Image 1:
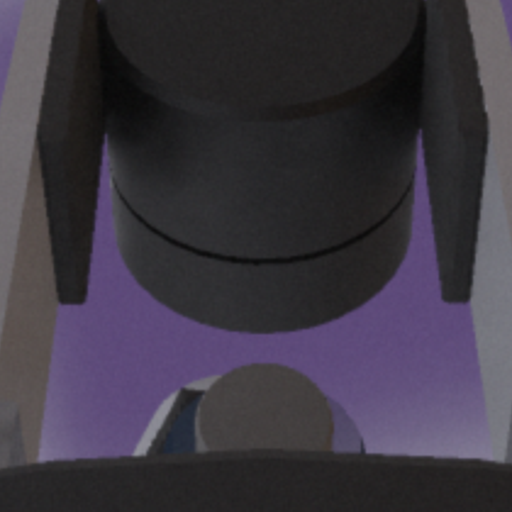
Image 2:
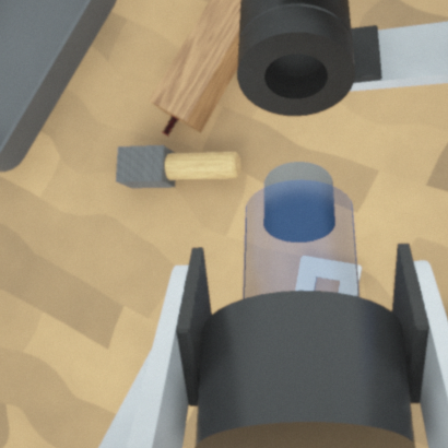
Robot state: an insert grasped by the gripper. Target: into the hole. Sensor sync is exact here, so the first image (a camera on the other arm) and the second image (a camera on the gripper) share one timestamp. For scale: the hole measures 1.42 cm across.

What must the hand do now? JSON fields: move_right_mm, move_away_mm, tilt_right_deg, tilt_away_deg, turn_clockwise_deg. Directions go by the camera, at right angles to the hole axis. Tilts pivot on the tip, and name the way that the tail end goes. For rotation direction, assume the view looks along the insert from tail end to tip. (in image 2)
{"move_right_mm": 0.0, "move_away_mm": 0.0, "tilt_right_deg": 0, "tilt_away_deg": 0, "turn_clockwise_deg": 0}
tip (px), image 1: (264, 417)
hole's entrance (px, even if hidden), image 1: (262, 212)
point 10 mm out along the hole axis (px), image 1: (263, 289)
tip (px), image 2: (298, 181)
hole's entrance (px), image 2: (296, 77)
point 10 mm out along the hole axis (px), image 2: (296, 110)
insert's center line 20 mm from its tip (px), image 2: (300, 270)
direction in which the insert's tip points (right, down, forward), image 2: [0.00, -0.83, 0.56]
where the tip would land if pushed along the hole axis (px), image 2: (296, 77)
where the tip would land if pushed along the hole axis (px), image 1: (262, 212)
